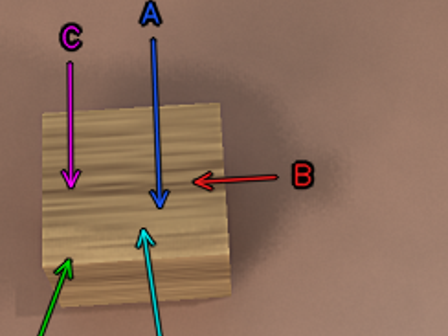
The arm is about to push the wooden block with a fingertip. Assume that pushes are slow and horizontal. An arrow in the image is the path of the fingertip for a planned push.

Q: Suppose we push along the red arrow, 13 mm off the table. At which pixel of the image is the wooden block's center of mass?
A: (139, 207)

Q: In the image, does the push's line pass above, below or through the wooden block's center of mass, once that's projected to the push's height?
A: Above it

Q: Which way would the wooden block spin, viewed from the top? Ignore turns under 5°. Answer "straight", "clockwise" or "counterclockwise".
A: counterclockwise
